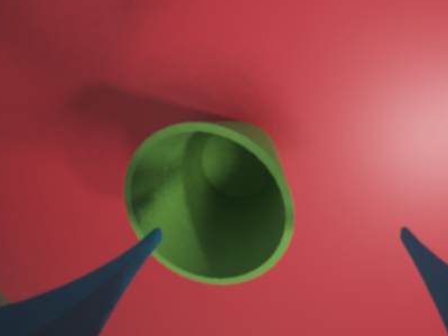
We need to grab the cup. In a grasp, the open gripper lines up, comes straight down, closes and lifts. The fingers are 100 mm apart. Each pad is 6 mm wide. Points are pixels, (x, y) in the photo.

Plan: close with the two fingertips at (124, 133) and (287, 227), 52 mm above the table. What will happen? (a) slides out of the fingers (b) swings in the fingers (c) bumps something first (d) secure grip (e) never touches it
d
